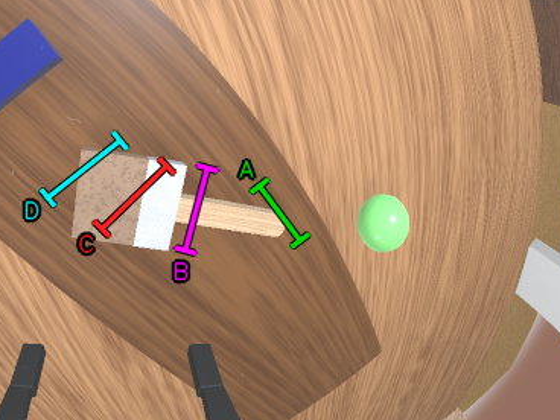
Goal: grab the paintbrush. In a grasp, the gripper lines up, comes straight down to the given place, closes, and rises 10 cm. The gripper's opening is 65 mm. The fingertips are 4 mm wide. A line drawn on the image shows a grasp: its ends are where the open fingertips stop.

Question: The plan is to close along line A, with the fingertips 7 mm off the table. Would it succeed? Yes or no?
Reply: No
